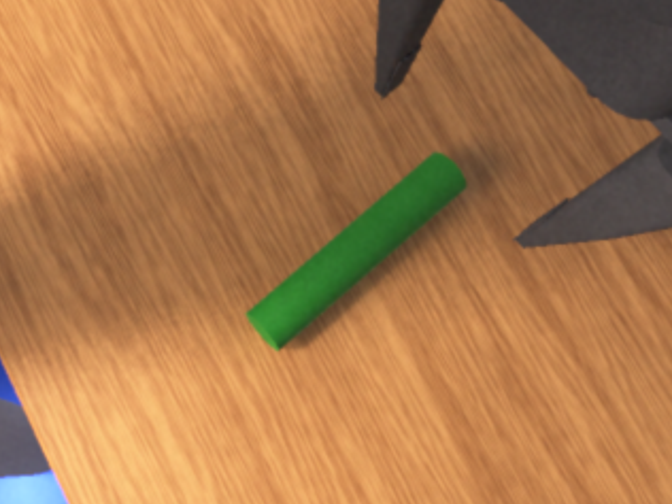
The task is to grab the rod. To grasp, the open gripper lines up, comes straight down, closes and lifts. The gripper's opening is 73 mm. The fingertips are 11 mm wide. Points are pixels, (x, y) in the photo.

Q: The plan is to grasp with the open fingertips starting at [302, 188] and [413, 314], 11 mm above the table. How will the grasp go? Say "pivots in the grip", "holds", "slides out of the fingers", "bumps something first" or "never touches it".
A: holds
